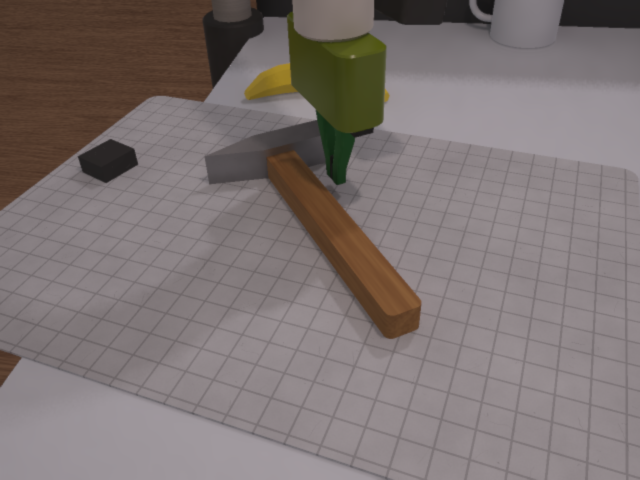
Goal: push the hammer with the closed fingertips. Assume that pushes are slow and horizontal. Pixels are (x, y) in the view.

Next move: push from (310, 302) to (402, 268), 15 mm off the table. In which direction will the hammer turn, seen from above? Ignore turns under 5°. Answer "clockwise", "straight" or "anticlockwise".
anticlockwise
